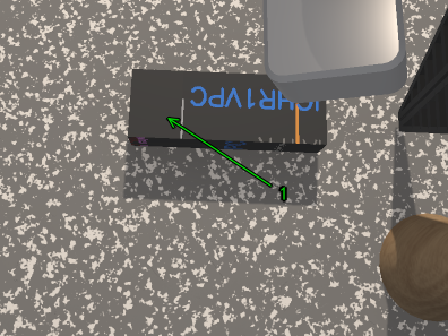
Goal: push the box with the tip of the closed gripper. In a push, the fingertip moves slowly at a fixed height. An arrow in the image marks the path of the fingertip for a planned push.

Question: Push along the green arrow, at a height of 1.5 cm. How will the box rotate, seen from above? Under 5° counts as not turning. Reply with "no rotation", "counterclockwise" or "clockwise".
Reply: clockwise
